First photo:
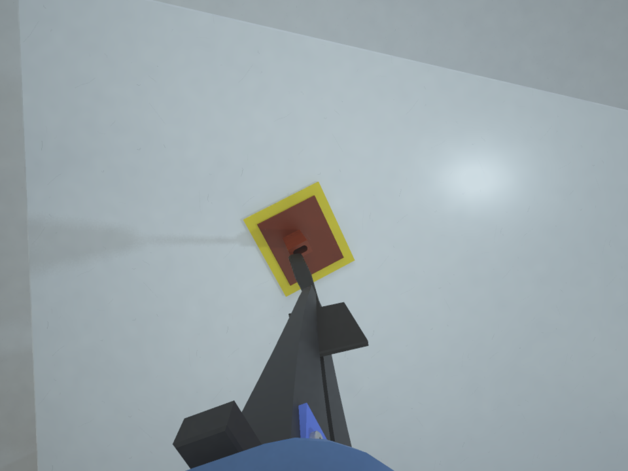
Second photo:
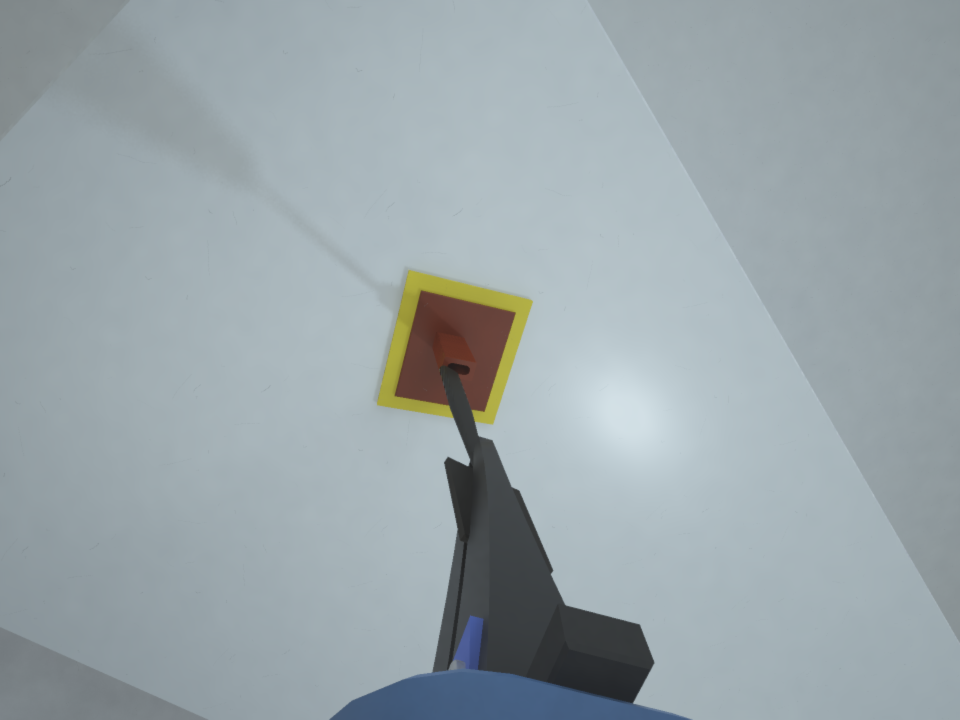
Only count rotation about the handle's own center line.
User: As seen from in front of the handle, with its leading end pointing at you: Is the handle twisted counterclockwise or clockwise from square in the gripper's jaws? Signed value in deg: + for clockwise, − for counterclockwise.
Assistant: -16

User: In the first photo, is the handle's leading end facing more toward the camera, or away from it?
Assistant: Away

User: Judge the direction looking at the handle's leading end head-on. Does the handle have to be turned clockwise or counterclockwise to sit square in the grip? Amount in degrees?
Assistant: 16° clockwise

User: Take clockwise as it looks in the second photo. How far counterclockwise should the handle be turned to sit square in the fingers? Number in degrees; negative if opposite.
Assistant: 16

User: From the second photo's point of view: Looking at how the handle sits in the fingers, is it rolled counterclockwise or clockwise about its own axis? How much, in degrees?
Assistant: 16° clockwise
